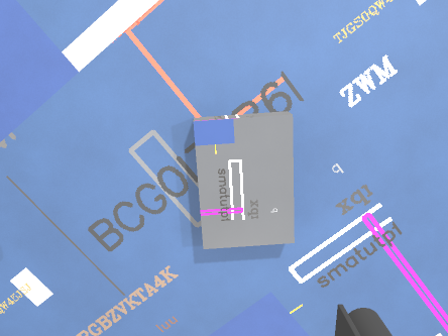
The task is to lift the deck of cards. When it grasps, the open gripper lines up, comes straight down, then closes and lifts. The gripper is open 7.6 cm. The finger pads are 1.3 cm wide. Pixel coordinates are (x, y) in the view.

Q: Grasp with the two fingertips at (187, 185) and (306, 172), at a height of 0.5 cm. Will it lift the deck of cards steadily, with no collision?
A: Yes
